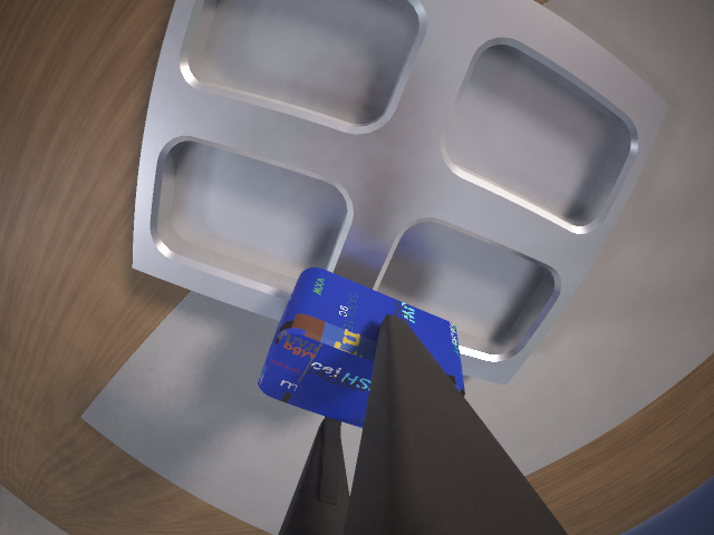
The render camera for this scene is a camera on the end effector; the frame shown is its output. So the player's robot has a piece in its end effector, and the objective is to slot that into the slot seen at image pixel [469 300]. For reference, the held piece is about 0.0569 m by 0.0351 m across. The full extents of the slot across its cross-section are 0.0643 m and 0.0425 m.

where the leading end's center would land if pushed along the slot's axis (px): (366, 319)
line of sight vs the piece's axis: 44.9°
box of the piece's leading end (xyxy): [279, 263, 459, 378]
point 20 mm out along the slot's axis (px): (484, 334)
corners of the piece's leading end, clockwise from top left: (308, 263), (459, 326), (410, 378), (279, 329)
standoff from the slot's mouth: 5.8 mm
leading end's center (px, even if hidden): (366, 329)
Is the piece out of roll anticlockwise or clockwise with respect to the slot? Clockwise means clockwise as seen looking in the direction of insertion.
clockwise
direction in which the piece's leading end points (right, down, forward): [0.11, -0.58, 0.80]
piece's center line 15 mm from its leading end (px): (362, 362)
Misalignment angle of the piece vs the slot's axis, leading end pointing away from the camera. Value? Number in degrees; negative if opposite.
-6.1
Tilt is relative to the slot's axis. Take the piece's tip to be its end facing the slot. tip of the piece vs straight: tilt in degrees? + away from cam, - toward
-6.1°
